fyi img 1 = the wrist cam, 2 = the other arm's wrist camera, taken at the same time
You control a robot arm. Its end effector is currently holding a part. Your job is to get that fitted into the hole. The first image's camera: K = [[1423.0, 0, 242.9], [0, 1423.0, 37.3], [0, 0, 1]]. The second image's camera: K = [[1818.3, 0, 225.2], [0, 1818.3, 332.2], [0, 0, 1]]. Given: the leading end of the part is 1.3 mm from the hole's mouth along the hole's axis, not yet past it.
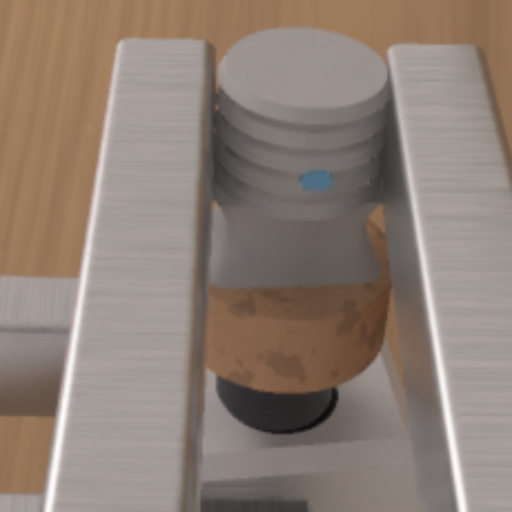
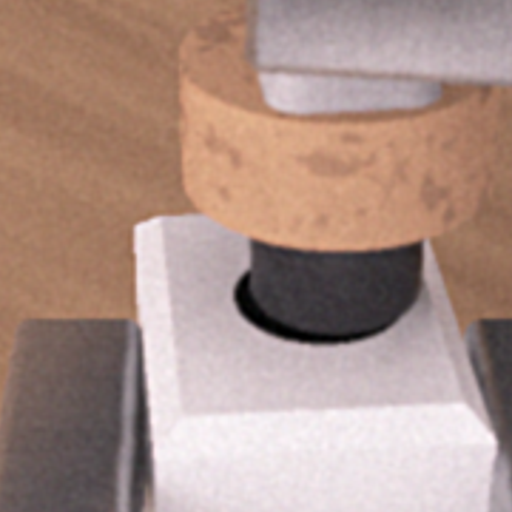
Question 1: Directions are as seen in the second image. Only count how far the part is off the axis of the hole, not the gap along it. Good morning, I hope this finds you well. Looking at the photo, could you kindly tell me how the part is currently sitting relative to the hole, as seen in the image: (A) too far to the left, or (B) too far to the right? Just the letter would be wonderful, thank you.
B

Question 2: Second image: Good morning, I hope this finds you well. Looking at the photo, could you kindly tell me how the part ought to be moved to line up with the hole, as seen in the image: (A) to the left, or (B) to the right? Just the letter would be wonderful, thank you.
A

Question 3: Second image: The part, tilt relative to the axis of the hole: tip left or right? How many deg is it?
1° right

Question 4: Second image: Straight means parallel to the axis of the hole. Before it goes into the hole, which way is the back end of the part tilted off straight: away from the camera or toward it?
The back end is tilted 2° away from the camera.

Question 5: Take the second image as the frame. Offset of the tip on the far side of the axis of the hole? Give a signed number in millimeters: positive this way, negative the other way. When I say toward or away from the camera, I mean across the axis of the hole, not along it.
-0.9

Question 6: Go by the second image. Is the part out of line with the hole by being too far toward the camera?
Yes
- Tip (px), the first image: (273, 390)
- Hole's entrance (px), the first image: (279, 390)
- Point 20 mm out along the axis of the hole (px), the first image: (287, 271)
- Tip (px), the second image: (335, 289)
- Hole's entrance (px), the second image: (319, 296)
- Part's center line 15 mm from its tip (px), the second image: (338, 137)
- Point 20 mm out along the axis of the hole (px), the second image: (328, 94)
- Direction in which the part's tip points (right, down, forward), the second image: [0.02, 0.84, 0.54]
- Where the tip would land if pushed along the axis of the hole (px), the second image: (335, 302)
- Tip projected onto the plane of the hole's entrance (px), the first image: (272, 398)

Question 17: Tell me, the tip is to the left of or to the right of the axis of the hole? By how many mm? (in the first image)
0.8 mm left

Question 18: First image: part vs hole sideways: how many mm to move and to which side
0.8 mm, right
